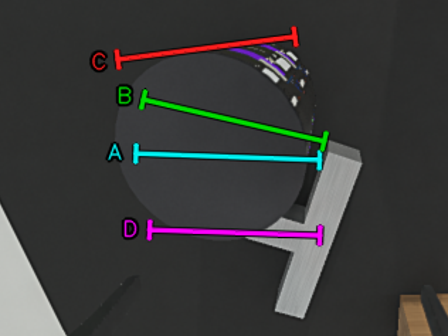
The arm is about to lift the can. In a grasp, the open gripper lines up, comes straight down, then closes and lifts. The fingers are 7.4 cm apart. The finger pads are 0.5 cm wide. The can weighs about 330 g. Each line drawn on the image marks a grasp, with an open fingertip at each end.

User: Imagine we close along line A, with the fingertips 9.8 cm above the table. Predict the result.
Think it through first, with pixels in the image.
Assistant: Open fingertips: (135, 153) and (319, 160)
Way in: clear.
The fingers overlap it by 2.4 cm from their tips.
Width at the pads: 6.4 cm
Once gripped, the pads press on it about 10° from head-on.
Weight: about 330 g
Center of mass: (242, 120), 0.7 cm horizontally from the middle of where it's gripped
The pads can hold that.
Answer: It's held firmly, and lifts cleanly.
